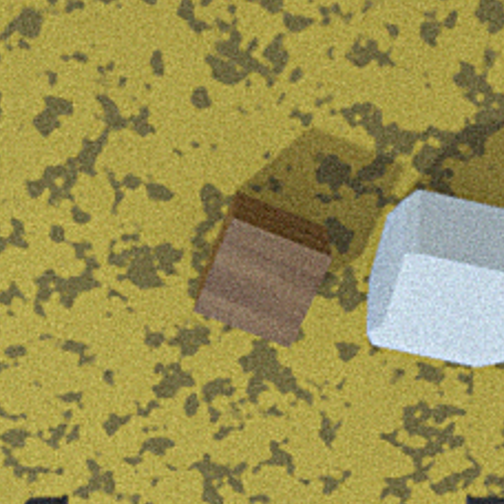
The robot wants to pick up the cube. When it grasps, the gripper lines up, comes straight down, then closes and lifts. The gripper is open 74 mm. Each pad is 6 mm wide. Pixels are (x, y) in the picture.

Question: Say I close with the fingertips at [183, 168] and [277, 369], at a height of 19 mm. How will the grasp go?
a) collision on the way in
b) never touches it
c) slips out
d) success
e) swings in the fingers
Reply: c
